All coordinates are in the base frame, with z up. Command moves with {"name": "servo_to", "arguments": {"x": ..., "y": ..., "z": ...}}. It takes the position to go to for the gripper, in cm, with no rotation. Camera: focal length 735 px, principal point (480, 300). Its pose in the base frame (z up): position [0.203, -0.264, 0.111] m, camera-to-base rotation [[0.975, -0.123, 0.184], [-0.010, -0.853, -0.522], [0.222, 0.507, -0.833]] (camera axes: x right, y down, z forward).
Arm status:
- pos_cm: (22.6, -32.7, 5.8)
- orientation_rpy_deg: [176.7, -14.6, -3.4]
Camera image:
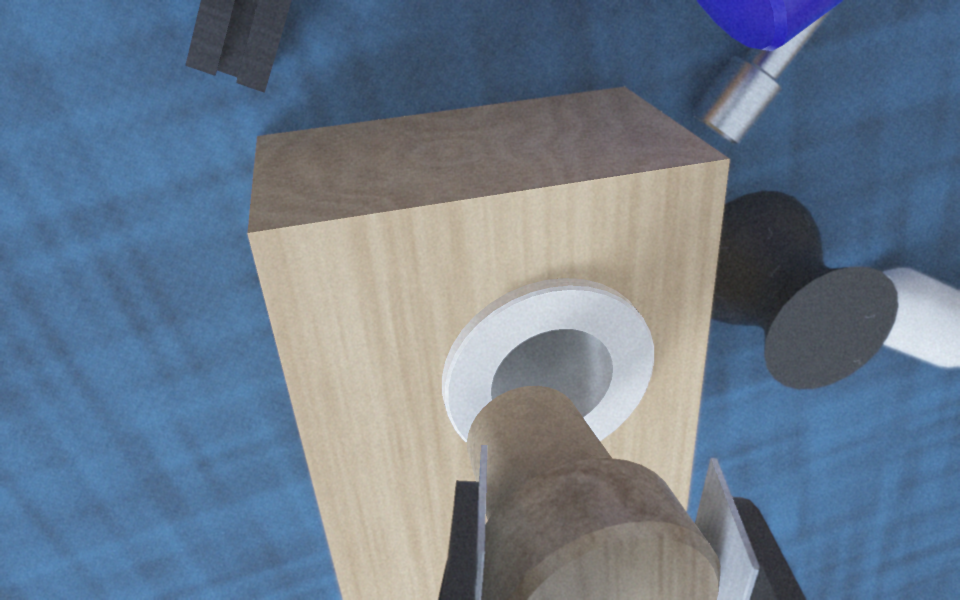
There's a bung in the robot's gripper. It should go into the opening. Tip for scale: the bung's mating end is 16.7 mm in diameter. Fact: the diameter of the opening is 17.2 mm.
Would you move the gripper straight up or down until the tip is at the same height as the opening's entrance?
{"name": "servo_to", "arguments": {"x": 22.6, "y": -32.7, "z": 5.3}}

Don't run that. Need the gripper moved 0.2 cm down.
{"name": "servo_to", "arguments": {"x": 22.6, "y": -32.7, "z": 5.6}}
